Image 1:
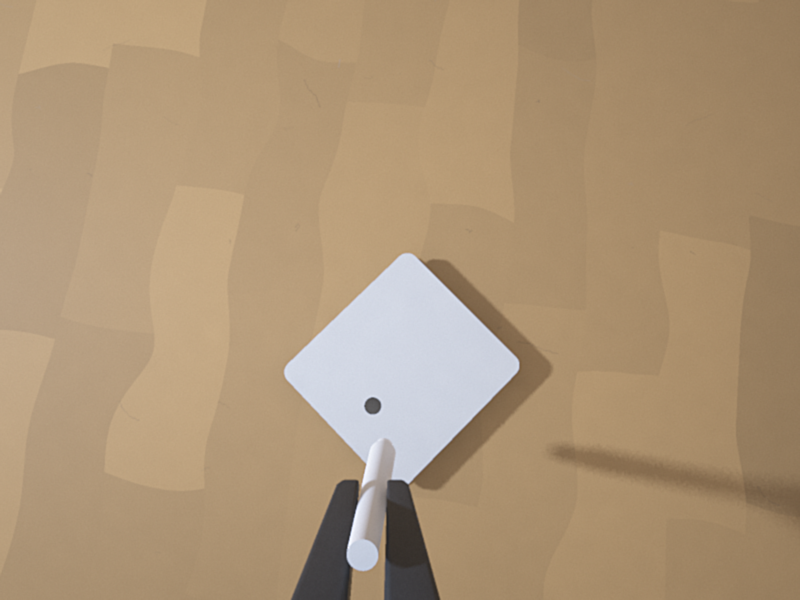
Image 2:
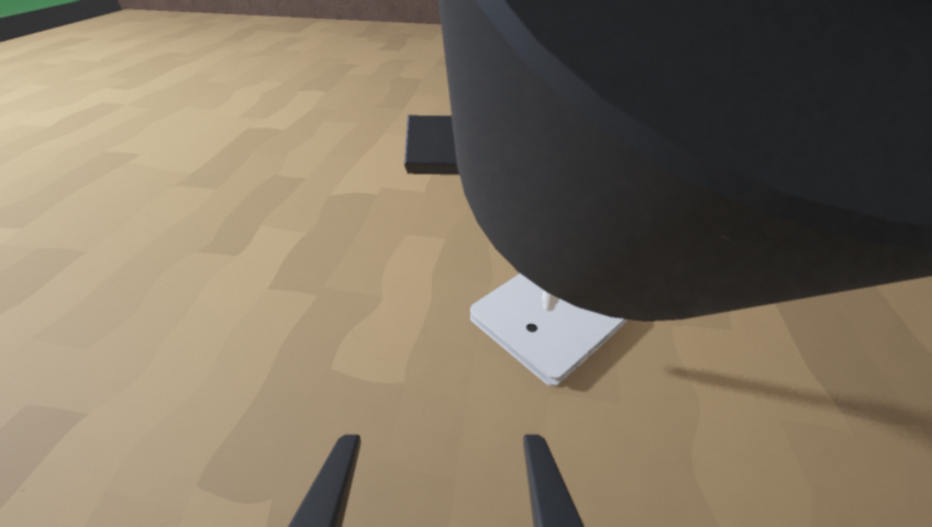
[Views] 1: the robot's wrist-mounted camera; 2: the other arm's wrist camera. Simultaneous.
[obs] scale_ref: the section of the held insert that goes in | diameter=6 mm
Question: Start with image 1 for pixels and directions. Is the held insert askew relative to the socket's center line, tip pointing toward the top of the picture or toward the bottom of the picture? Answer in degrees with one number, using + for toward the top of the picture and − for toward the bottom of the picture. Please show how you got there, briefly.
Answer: Tip at (384, 446)
50 mm back along its center line: (369, 521)
If it were straight, that would be at (378, 495)
The difference has a component of 26.3 px toward the bottom of the picture
At about 4.79 px/mm, that's 26.3 / 4.79 = 5.5 mm
Its tail end leans asin(5.5 / 50) = 6° that way, so its tip points toward the top of the picture
Answer: +6
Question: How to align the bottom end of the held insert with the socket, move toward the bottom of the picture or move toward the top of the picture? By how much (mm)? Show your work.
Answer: Tip at (384, 446), socket at (372, 405)
Gap along the axis ≈ 28.0 mm
Pushed straight in, it lands at (385, 431)
Its miss has a component of 25.6 px toward the bottom of the picture
Scale that way ≈ 2.6 px/mm
Offset = 25.6 / 2.6 = 9.8 mm
Answer: 9.8 mm up
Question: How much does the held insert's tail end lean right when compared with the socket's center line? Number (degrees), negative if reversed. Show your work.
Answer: Tip at (384, 446)
50 mm back along its center line: (369, 521)
If it were straight, that would be at (378, 495)
The difference has a component of 9.7 px left
At about 4.59 px/mm, that's 9.7 / 4.59 = 2.1 mm
Its tail end leans asin(2.1 / 50) = 2° that way, so its tip points right
Answer: -2
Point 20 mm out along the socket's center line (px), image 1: (370, 412)
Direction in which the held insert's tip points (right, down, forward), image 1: [0.03, 0.00, 1.00]
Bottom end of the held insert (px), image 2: (549, 306)
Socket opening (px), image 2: (531, 327)
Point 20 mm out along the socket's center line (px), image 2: (535, 303)
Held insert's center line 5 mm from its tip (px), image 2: (550, 300)
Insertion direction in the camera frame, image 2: [-0.01, 0.75, 0.66]
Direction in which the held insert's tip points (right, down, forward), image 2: [0.04, 0.68, 0.73]
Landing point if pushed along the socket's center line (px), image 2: (542, 341)
